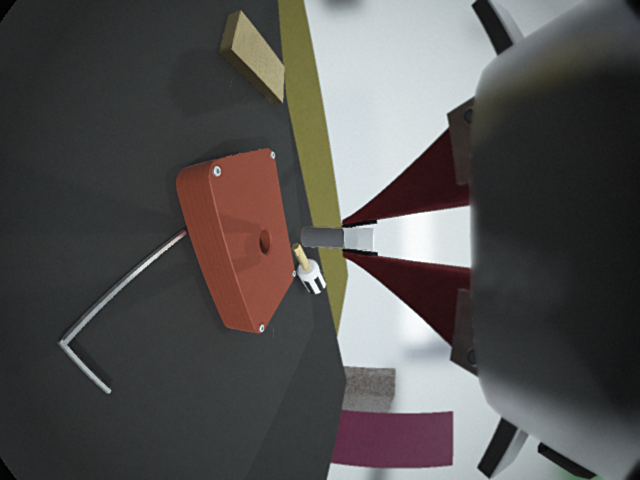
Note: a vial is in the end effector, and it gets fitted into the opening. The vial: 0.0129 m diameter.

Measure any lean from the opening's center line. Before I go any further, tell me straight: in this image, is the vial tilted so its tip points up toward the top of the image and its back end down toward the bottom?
Yes

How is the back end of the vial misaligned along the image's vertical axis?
Tilted down

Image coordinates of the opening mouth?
x=266, y=241

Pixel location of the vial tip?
x=303, y=236

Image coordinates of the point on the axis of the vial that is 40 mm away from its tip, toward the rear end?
x=369, y=239

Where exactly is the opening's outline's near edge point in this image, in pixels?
x=260, y=241

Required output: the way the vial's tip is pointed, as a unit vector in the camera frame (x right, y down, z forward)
[-0.96, -0.04, 0.28]

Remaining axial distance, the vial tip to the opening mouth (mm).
25.4 mm

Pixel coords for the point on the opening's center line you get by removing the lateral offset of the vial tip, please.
x=303, y=241

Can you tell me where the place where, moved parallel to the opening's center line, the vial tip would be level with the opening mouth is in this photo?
x=266, y=236
